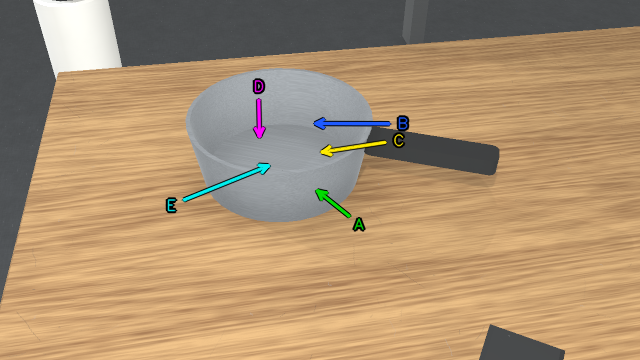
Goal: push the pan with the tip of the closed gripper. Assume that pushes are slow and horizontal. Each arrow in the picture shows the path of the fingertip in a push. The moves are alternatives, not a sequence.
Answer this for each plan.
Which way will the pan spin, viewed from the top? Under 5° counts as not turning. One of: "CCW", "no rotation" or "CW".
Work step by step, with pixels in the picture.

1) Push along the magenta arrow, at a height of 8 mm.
Center of mass: (287, 151)
Path: (258, 100) to (259, 136)
Looking along the push, its line passes 24 mm right of the center of mass.
Pushing on the right turns it counterclockwise.
Answer: CCW

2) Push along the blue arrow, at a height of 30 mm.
Center of mass: (287, 151)
Path: (388, 123) to (315, 123)
Looking along the push, its line passes 30 mm right of the center of mass.
Pushing on the right turns it counterclockwise.
Answer: CCW
